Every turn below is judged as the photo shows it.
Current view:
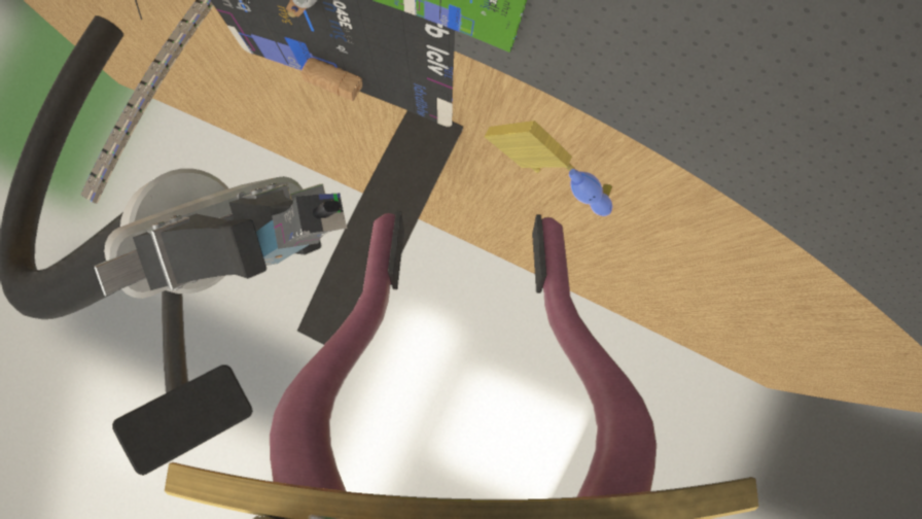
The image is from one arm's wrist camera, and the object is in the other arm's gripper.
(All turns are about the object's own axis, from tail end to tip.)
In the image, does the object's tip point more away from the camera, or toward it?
toward

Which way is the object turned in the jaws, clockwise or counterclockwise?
clockwise
